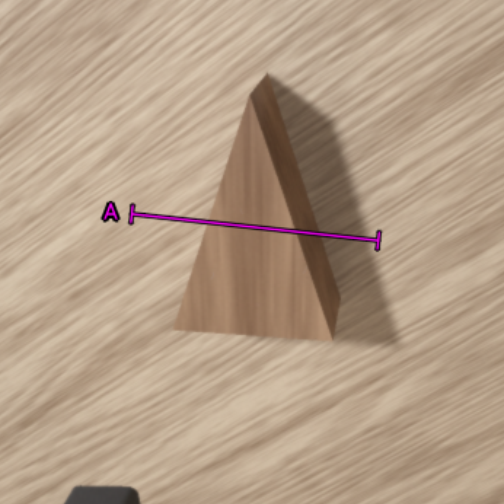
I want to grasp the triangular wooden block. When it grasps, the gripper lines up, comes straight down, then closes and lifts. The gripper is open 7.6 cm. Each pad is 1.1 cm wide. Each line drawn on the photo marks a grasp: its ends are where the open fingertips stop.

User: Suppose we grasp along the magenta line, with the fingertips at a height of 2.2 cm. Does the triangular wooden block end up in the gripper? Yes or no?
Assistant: Yes
